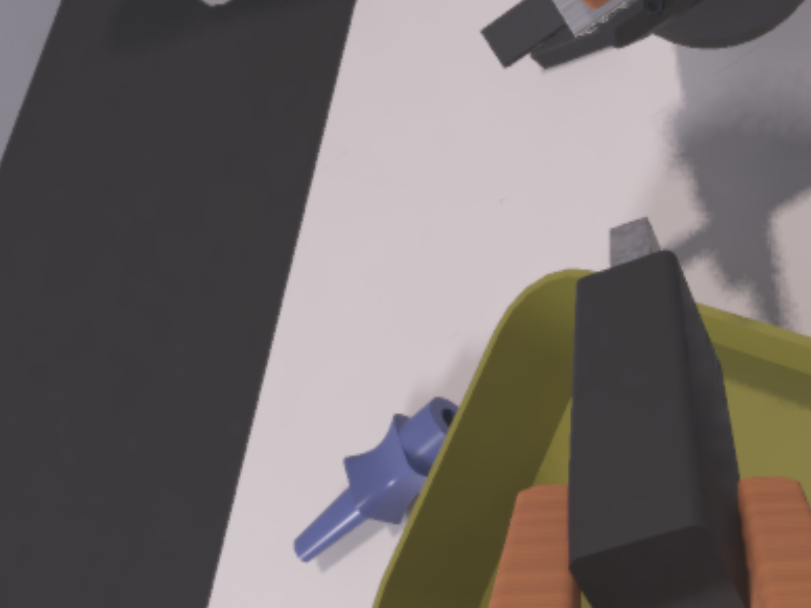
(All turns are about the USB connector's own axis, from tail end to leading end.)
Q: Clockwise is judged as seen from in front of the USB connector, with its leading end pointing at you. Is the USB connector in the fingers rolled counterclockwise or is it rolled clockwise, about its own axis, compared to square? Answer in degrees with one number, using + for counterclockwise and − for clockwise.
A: -19

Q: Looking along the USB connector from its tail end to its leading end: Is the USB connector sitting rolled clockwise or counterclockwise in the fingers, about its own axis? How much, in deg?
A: 19° counterclockwise

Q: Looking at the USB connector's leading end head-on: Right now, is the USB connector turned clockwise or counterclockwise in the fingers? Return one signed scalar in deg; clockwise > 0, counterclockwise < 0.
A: 19

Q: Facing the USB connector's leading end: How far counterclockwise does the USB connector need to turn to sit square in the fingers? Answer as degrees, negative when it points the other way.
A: 19

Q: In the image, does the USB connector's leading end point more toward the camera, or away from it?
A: Away
